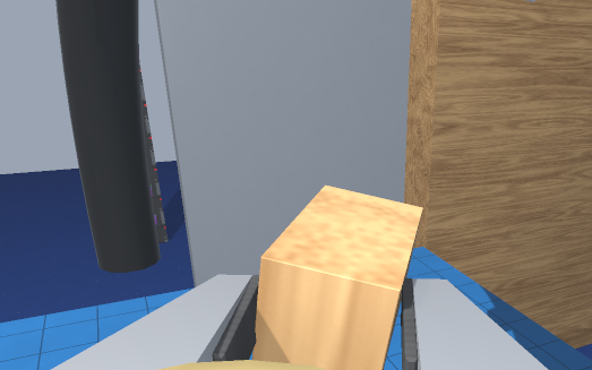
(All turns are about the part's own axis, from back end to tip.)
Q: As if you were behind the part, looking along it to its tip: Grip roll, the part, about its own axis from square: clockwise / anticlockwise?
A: clockwise
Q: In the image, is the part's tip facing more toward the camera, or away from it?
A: away
